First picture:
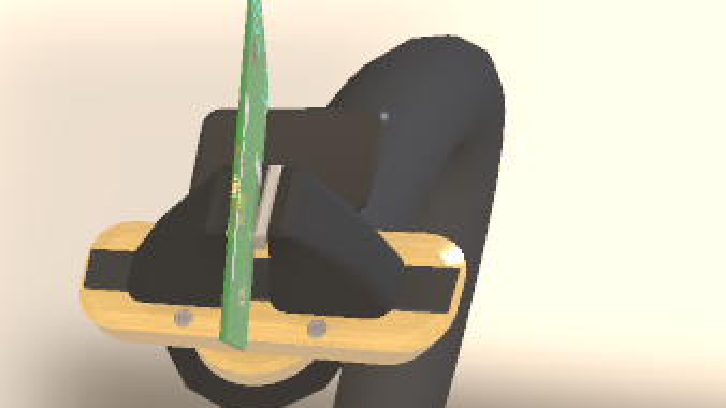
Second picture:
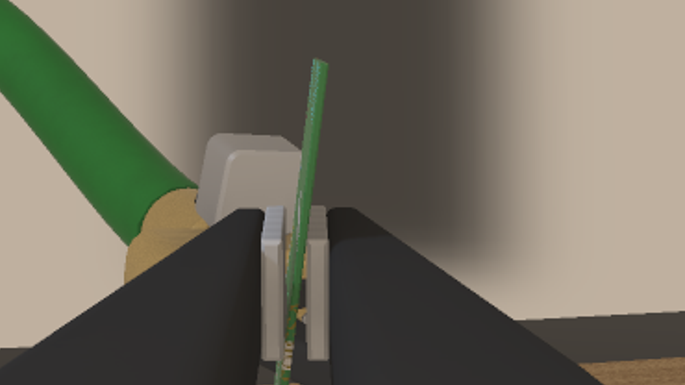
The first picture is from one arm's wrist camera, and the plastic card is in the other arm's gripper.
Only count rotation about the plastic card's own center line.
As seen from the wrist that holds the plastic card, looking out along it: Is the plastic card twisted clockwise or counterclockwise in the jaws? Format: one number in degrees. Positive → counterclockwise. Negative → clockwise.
-7

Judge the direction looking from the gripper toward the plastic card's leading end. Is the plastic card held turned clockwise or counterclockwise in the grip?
Clockwise

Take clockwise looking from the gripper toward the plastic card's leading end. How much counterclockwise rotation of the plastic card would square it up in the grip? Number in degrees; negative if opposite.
7

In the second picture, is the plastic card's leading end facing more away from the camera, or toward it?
Away

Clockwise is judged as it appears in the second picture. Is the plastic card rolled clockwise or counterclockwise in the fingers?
Clockwise
